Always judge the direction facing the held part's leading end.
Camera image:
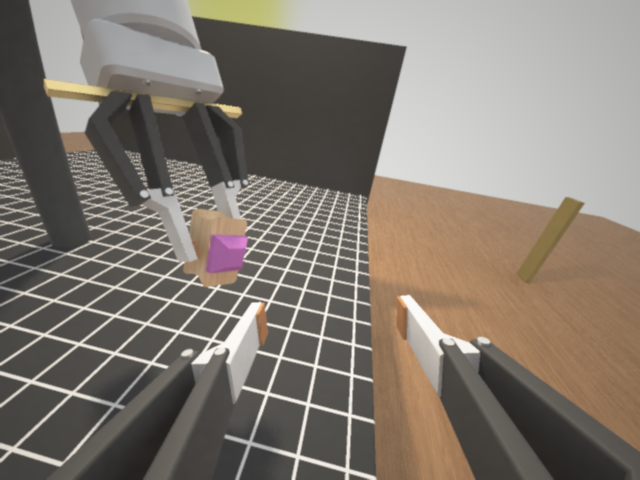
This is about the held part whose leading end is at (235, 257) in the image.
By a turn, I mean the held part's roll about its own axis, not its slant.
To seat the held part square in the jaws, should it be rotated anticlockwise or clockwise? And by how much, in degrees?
anticlockwise, 17°

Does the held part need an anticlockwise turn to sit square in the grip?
yes
